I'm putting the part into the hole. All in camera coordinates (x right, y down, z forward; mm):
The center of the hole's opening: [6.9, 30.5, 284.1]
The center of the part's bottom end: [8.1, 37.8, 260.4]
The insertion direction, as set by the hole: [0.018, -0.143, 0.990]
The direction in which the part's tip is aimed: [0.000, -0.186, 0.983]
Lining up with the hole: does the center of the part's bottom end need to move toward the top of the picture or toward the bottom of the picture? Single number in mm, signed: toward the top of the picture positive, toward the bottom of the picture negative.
+3.9
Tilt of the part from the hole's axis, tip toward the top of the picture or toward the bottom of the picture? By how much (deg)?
2° up
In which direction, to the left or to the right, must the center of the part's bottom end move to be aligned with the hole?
left
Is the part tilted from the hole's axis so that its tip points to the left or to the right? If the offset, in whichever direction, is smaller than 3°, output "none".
none
